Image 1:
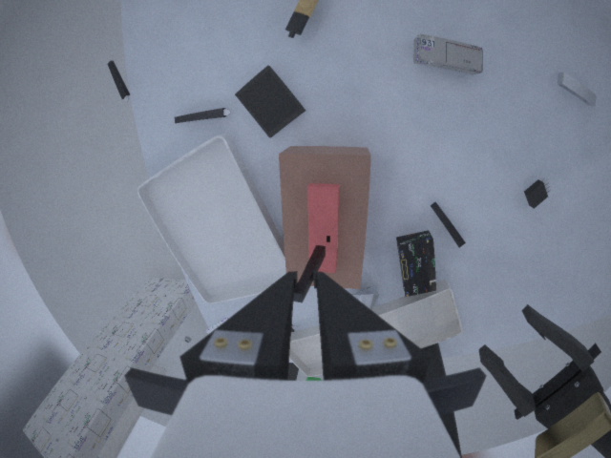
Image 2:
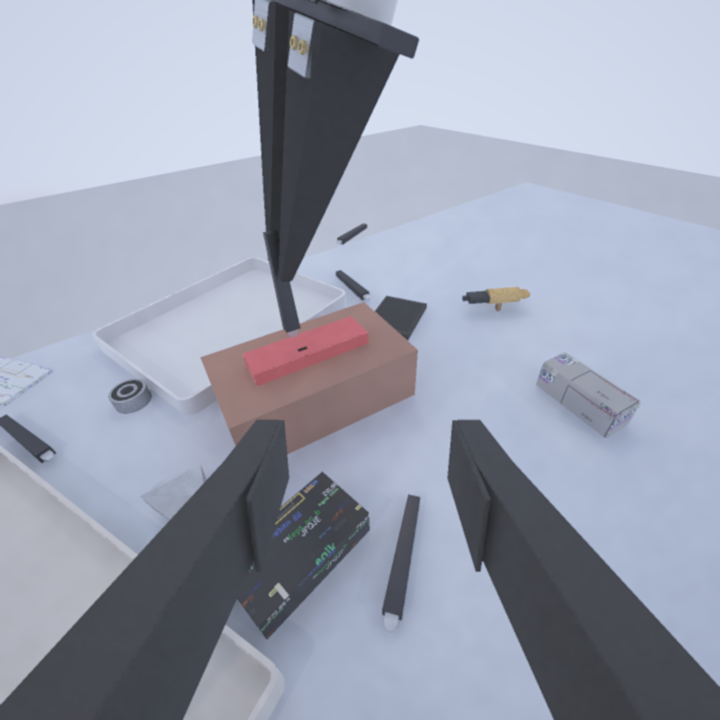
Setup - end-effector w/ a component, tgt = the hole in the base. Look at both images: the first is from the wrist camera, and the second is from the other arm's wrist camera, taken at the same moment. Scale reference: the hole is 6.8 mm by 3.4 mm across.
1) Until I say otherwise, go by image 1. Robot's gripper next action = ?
Tilt the component's rear end 7° right, pivoting on its tip. Shift the component 3.9 mm right and 3.8 mm closer to the camera. Then guide it straight in.
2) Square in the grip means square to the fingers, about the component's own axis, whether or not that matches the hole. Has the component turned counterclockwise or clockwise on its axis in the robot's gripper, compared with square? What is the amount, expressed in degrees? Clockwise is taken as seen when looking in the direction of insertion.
Hard to tell from this view: somewhere between 16° clockwise and 16° counterclockwise. A closer look or another angle would help.
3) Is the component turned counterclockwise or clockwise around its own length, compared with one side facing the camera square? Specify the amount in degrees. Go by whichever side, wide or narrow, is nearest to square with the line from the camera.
Can't tell exactly from this view: somewhere between 13° counterclockwise and 49° counterclockwise. A closer look or another angle would help.
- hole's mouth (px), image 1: (328, 239)
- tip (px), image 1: (322, 247)
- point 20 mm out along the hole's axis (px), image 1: (326, 250)
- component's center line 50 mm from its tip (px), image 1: (306, 280)
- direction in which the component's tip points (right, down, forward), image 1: [0.28, -0.42, 0.86]
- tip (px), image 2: (293, 336)
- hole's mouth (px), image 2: (302, 349)
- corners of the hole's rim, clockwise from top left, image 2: (296, 349), (306, 346), (308, 348), (298, 352)
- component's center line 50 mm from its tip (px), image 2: (277, 265)
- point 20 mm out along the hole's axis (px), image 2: (298, 325)
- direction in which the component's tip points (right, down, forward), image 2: [0.08, 0.83, 0.56]
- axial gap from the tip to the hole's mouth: 9.0 mm
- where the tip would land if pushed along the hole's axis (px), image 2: (295, 347)
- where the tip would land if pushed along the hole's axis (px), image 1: (323, 242)
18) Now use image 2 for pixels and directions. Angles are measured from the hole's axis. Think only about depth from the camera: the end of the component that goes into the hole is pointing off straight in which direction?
Toward the camera
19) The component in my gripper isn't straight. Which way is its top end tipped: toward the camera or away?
Away from the camera.
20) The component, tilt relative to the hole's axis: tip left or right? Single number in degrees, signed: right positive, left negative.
1
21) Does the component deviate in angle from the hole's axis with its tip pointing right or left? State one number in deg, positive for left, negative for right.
-1
